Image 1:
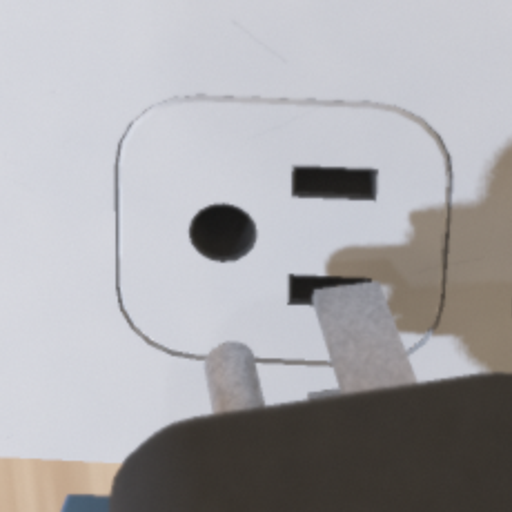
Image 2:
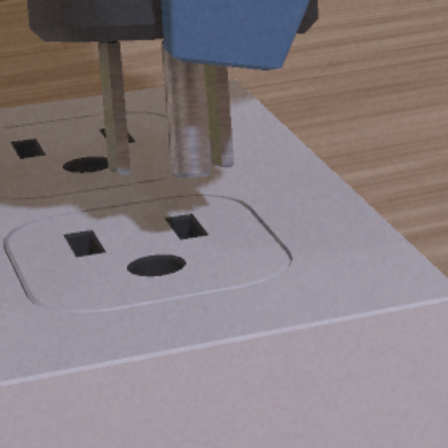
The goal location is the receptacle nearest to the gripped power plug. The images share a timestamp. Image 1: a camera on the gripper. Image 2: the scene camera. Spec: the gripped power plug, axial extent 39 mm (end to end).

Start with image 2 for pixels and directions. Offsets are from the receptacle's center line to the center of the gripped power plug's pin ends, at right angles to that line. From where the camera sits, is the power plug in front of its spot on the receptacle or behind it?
behind
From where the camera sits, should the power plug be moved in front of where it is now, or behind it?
in front
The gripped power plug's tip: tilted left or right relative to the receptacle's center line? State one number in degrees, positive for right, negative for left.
-2
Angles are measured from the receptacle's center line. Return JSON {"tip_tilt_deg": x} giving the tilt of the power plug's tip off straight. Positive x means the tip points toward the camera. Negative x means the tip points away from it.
{"tip_tilt_deg": 14}
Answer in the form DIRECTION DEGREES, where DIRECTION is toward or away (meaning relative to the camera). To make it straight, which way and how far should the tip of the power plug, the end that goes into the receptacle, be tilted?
away 14
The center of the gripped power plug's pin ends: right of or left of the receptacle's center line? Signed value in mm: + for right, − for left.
5.2
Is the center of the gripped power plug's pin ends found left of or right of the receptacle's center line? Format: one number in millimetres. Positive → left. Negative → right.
-5.2
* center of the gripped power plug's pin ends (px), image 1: x=288, y=348
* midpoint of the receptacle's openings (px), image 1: x=281, y=235
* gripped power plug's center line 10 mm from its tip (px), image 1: x=315, y=445
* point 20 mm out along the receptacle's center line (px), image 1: x=280, y=400
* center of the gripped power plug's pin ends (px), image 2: x=180, y=172
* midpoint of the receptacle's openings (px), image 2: x=145, y=248
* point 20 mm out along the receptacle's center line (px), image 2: x=125, y=88
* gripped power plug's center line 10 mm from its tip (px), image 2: x=174, y=88
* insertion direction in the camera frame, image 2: [0.02, 0.90, 0.44]
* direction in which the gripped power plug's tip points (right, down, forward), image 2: [0.04, 0.98, 0.21]
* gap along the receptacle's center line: 8.5 mm
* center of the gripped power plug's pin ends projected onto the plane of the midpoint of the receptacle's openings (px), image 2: x=188, y=238
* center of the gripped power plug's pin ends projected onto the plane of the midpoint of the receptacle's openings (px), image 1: x=288, y=282
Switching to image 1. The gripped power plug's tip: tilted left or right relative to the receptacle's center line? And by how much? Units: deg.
left, 13°
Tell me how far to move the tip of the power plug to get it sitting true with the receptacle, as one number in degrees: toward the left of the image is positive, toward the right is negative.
-13°
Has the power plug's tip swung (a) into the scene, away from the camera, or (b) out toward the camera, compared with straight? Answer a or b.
b
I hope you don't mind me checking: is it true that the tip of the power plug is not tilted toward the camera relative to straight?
No
